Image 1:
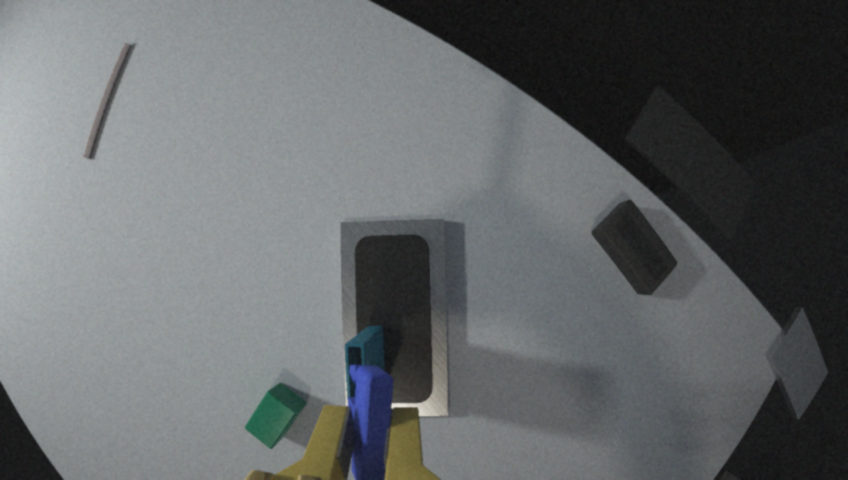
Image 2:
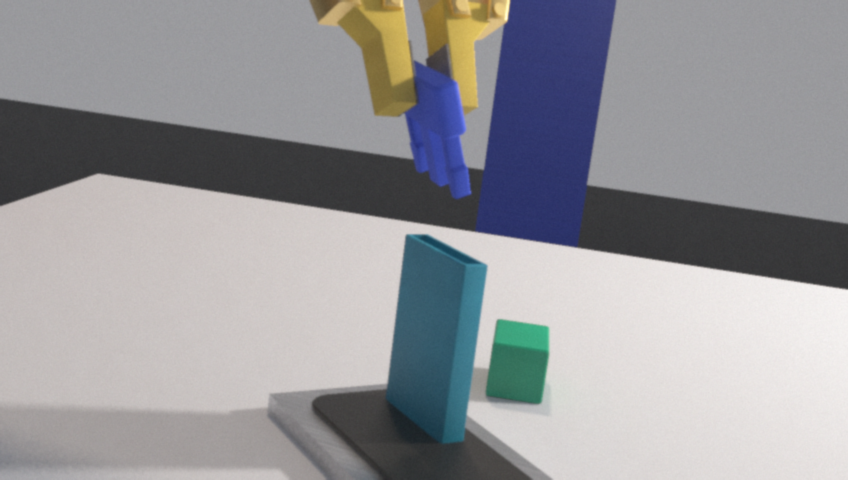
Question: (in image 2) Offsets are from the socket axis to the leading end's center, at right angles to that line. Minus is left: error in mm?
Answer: -4 mm
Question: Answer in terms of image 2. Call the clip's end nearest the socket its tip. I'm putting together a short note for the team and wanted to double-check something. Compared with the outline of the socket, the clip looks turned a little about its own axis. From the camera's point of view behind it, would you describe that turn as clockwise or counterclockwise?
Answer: Clockwise
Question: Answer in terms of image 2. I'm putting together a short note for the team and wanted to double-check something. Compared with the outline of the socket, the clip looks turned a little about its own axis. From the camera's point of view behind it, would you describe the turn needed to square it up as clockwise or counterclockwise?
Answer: Counterclockwise
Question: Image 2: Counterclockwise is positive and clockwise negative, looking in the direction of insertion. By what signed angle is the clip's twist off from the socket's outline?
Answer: -6°
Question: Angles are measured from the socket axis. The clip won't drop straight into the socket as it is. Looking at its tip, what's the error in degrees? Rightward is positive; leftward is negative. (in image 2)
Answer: +17°
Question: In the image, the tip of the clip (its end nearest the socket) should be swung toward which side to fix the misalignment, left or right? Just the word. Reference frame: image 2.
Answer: left
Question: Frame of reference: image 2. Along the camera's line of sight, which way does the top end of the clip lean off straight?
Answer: Toward the camera
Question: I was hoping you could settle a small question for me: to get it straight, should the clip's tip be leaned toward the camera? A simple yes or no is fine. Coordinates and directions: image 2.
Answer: Yes
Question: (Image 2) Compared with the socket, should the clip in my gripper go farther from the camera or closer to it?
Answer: It should go farther from the camera.
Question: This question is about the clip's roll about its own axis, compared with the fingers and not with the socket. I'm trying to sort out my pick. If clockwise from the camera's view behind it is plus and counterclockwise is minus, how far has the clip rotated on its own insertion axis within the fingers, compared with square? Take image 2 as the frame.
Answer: 6°
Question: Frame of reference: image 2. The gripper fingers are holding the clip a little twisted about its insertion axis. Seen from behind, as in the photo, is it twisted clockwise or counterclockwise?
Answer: Clockwise
